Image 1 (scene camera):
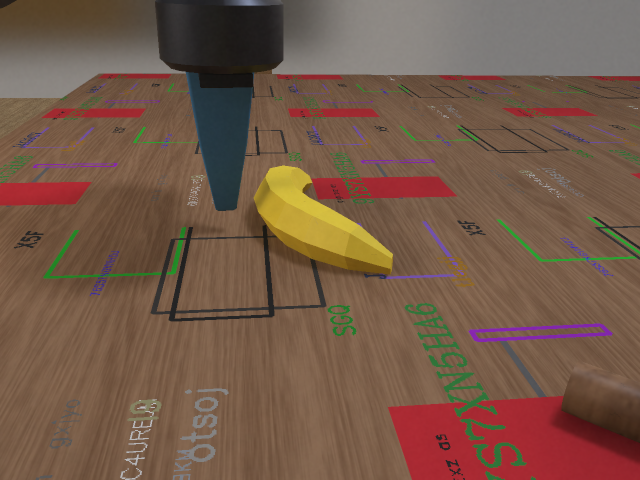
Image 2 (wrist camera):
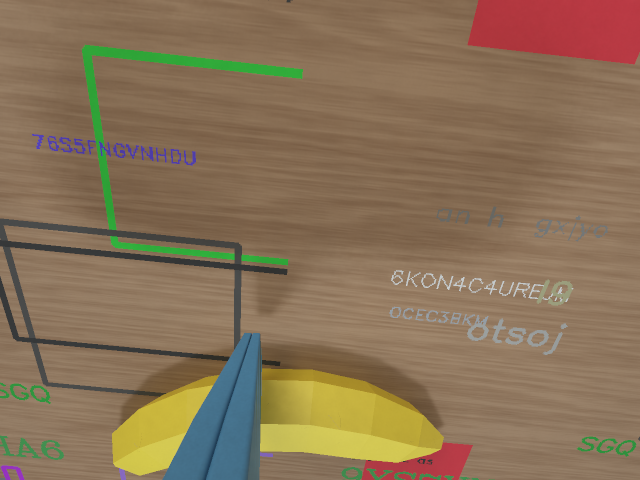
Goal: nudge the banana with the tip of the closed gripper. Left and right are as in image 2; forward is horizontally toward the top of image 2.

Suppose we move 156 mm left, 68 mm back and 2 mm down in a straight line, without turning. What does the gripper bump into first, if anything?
Nothing
